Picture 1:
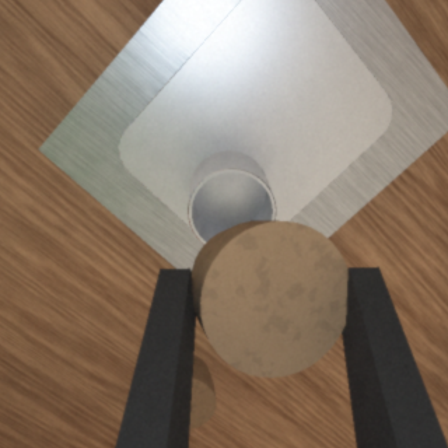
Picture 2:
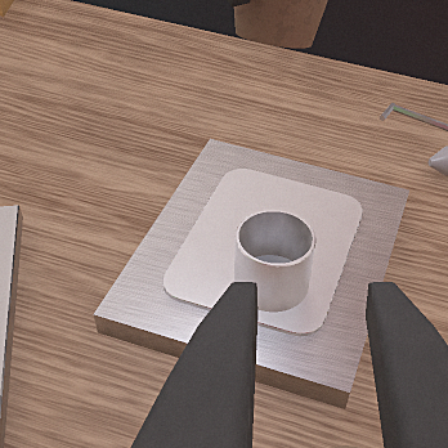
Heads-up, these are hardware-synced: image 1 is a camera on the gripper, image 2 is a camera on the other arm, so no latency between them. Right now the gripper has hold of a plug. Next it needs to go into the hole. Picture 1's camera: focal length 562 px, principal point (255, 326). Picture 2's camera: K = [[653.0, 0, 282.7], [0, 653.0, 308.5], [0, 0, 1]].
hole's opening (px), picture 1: (232, 213)
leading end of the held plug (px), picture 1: (241, 278)
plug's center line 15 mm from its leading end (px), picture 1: (260, 290)
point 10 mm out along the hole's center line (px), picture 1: (233, 221)
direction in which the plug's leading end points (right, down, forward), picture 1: [-0.30, -0.26, 0.92]
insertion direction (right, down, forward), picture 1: [-0.08, -0.49, 0.87]
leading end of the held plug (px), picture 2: (273, 38)
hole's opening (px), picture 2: (275, 236)
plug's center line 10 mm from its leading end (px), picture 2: (278, 5)
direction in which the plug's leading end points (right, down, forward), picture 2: [-0.15, 0.84, 0.52]
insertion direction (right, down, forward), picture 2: [-0.08, 0.64, 0.77]
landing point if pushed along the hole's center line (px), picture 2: (261, 221)
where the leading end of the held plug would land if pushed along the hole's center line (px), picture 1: (228, 186)
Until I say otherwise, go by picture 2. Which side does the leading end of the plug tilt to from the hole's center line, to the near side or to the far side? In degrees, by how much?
18° to the near side
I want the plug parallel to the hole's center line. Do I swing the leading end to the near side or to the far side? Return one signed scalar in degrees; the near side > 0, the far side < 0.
-18
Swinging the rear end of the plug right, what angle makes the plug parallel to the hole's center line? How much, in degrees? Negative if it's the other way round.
-4
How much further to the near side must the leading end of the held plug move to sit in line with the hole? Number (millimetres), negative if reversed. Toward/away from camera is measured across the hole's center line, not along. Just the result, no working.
8
